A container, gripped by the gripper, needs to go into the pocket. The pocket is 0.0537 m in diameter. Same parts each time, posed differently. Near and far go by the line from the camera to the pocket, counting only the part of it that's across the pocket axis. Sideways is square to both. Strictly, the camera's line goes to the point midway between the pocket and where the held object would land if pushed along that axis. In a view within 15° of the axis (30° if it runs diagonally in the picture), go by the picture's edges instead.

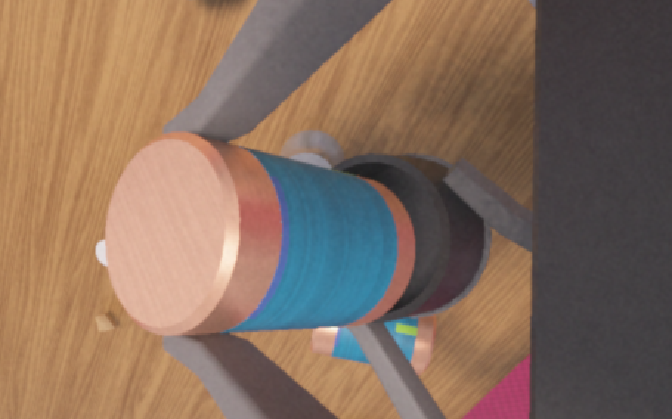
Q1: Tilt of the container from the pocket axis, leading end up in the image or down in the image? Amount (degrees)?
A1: Down, 6°
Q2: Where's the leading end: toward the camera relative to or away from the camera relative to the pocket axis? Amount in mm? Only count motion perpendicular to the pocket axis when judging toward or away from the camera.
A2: Toward, 6.1 mm

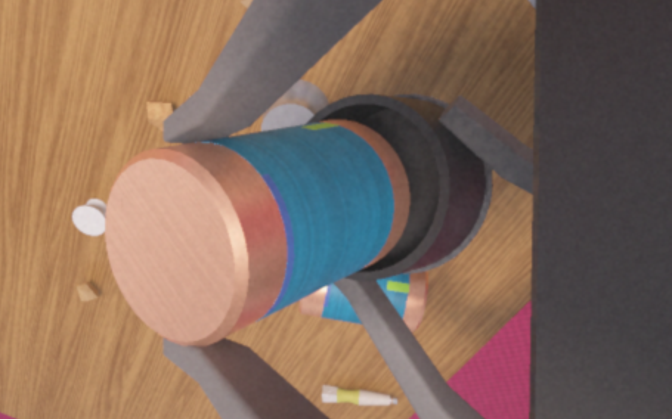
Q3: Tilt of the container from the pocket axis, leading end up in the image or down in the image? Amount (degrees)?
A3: Up, 7°
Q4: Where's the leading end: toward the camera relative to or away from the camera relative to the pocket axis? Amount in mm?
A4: Away, 3.3 mm

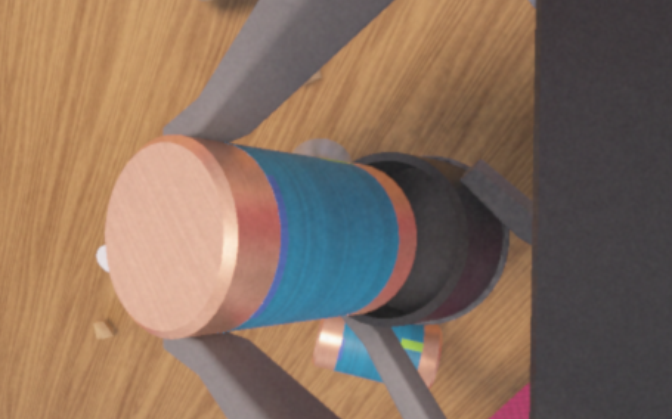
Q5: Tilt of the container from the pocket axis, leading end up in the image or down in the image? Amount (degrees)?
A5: 0°
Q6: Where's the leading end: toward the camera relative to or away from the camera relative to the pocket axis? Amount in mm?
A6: 0.0 mm

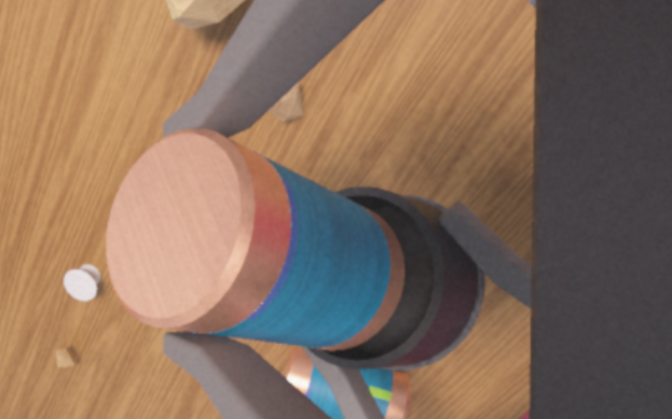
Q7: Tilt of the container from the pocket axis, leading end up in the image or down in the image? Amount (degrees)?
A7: Down, 6°
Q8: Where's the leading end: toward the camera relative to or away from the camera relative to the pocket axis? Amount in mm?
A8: Away, 3.7 mm

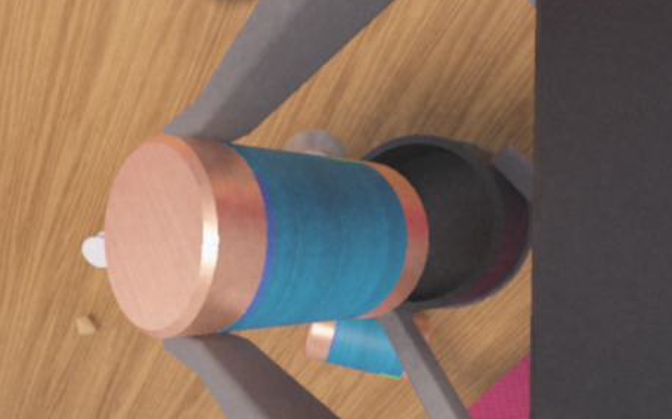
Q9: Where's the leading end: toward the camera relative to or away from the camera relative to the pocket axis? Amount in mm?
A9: Away, 2.5 mm

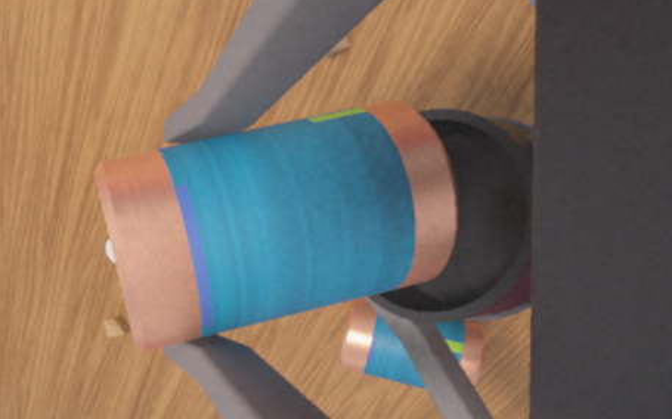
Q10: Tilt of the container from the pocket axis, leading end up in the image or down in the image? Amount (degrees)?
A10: Up, 17°
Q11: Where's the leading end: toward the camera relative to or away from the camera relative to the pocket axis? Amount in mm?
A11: Toward, 1.9 mm

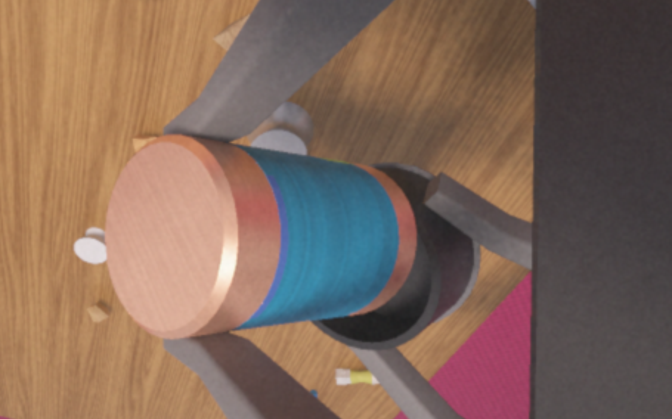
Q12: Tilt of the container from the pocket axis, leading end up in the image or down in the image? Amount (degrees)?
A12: Down, 15°
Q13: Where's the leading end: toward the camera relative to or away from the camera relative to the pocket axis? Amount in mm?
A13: Toward, 9.4 mm

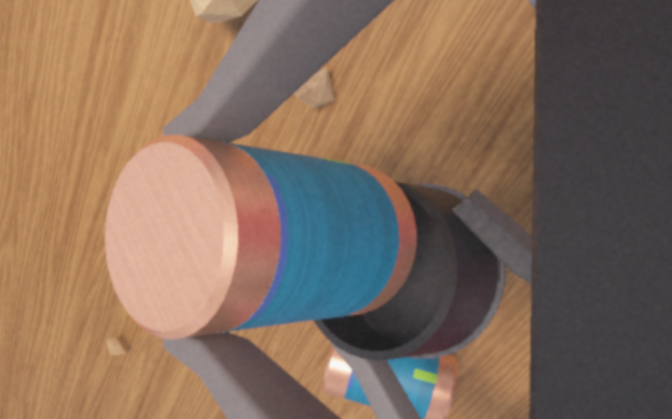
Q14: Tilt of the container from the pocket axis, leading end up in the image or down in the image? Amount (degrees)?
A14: Up, 2°
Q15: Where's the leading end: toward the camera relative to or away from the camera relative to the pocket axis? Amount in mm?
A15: Away, 0.7 mm
